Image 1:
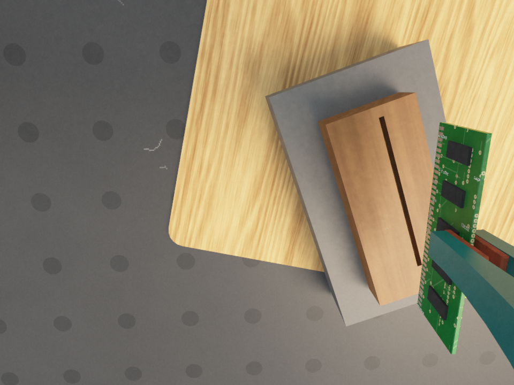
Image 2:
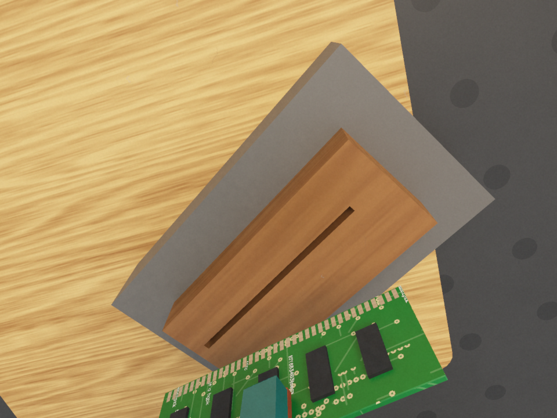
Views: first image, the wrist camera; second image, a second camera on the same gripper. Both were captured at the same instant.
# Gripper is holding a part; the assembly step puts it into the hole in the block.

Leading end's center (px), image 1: (429, 220)
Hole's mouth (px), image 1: (401, 195)
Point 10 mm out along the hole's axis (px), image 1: (410, 201)
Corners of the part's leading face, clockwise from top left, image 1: (439, 126), (443, 126), (421, 301), (417, 301)
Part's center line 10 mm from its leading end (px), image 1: (441, 229)
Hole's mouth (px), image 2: (273, 283)
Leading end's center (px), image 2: (277, 344)
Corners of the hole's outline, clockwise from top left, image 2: (205, 343), (347, 208), (352, 212), (210, 347)
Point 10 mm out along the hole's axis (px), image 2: (272, 300)
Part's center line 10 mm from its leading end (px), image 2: (277, 371)
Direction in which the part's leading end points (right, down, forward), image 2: [-0.03, -0.43, 0.90]
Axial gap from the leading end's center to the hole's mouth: 30.0 mm
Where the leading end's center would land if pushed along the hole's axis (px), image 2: (278, 284)
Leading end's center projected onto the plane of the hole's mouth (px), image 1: (398, 198)

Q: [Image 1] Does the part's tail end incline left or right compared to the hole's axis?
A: Left

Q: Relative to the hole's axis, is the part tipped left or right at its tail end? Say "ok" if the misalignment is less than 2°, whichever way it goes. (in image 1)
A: Left

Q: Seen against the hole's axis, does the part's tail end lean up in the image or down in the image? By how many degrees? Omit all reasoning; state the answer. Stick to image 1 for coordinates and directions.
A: Down, 1°

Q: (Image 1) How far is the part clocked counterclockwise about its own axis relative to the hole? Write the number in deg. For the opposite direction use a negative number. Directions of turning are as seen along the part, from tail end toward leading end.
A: -19

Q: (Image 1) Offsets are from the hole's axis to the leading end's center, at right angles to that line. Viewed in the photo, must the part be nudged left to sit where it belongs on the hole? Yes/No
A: No

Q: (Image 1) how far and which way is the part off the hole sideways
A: 1.2 mm left

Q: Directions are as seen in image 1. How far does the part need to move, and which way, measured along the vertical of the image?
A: 1.6 mm toward the top

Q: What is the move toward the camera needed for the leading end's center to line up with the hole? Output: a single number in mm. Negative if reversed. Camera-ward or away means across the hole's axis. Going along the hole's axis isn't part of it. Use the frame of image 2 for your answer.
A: 0.2
